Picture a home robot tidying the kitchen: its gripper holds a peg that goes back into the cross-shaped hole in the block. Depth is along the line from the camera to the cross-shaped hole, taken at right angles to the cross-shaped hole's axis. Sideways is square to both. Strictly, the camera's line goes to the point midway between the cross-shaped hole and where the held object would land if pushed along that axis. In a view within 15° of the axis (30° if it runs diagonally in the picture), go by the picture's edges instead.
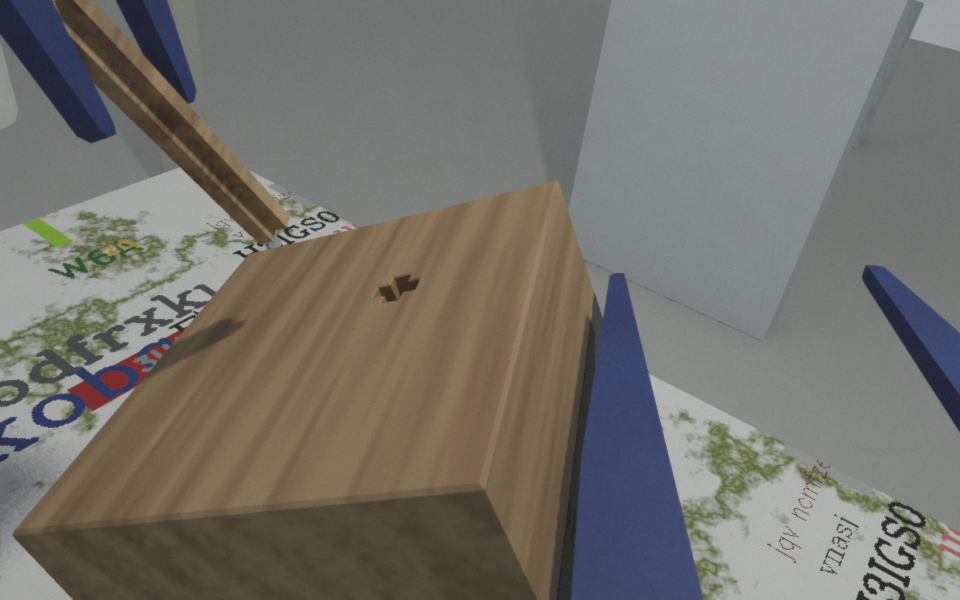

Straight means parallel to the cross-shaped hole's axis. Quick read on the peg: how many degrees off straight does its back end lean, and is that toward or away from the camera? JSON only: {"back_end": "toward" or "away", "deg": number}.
{"back_end": "toward", "deg": 24}
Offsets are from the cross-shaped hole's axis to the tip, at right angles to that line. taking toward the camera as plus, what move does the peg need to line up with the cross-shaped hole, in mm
+13.7 mm
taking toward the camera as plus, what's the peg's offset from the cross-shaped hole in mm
-13.7 mm
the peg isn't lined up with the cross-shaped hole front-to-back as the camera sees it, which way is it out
back, away from the camera
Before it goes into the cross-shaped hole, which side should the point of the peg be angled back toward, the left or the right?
It should be angled back toward the left.
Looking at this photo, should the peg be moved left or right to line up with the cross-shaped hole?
It should be moved right.
